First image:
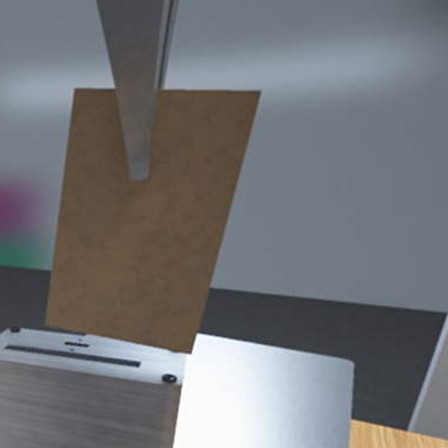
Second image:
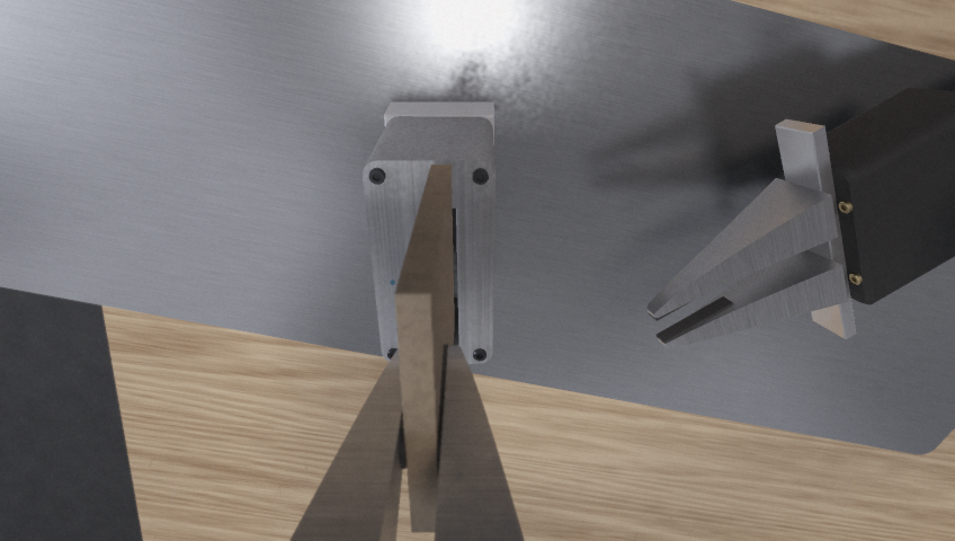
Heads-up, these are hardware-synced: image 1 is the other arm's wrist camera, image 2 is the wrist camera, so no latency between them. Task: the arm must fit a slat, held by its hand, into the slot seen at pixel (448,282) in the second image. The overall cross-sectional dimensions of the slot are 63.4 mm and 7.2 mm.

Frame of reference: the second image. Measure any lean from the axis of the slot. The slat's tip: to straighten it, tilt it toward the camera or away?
Toward, by 5°.
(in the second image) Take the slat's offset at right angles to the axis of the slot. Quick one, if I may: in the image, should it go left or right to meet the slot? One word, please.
right
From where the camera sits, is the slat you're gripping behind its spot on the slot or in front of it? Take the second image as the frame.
In front
